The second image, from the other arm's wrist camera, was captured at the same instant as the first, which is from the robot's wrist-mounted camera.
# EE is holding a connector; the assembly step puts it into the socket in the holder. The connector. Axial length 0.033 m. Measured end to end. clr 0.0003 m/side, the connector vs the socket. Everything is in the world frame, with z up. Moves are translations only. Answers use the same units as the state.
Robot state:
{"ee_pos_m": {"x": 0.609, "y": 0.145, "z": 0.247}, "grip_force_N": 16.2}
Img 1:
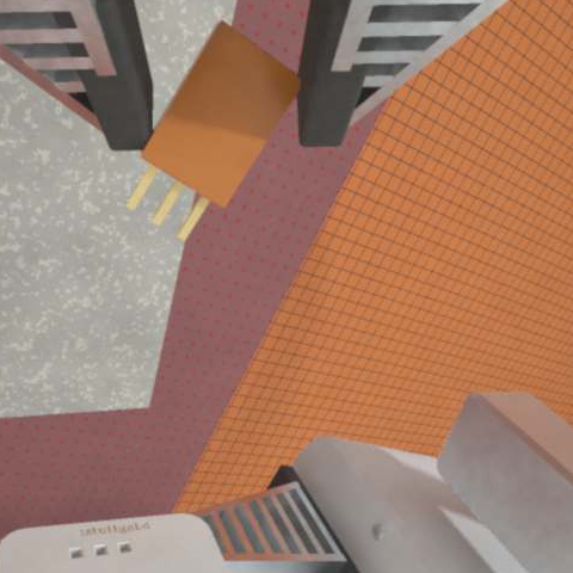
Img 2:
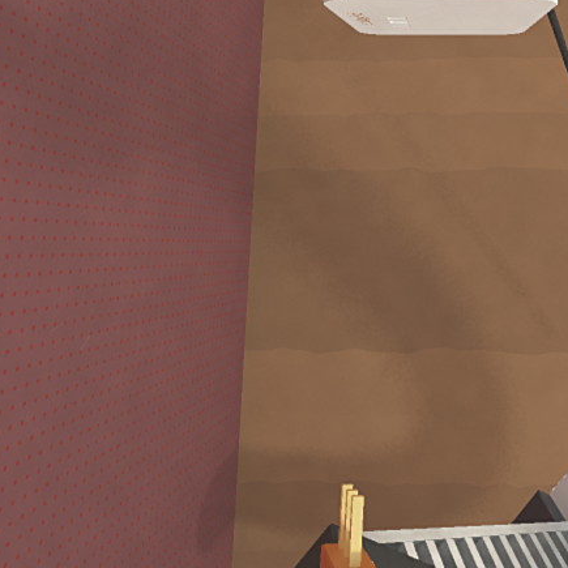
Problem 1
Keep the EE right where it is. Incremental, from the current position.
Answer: {"x": 0.000, "y": 0.000, "z": 0.000}
